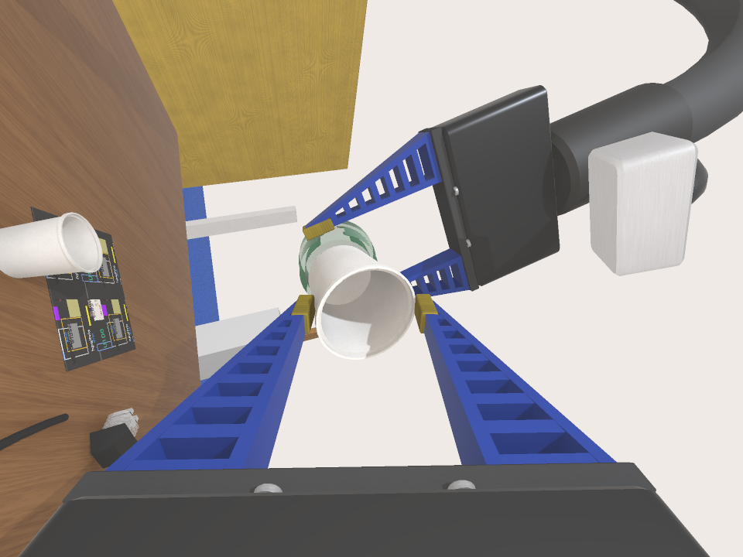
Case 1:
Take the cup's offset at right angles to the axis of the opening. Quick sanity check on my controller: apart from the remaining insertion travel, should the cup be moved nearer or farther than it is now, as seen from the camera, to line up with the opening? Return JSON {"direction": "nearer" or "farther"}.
{"direction": "farther"}
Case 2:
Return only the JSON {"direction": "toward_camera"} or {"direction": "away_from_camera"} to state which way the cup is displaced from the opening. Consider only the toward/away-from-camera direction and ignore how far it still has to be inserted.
{"direction": "toward_camera"}
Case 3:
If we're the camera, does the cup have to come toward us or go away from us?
away from us
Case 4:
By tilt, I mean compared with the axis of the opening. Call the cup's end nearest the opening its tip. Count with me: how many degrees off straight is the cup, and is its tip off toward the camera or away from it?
2 degrees, toward the camera.
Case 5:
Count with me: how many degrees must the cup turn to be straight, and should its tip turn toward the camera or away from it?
2 degrees, away from the camera.
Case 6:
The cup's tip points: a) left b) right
a
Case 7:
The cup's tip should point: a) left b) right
b
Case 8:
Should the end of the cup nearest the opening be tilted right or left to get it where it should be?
right
